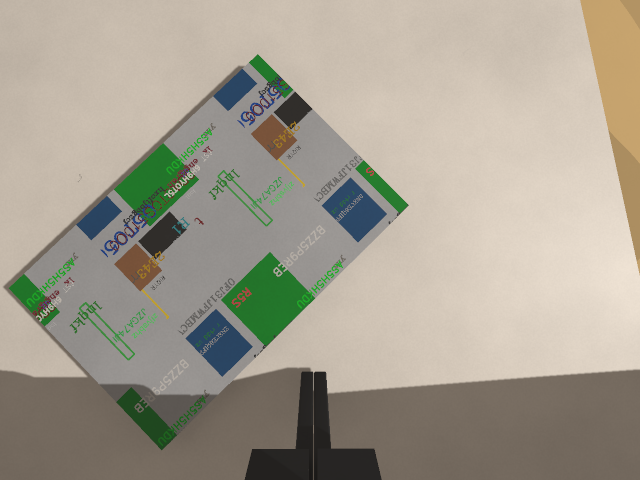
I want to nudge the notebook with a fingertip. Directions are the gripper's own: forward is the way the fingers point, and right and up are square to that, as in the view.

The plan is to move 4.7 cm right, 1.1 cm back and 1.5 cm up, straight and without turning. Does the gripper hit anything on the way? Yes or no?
No
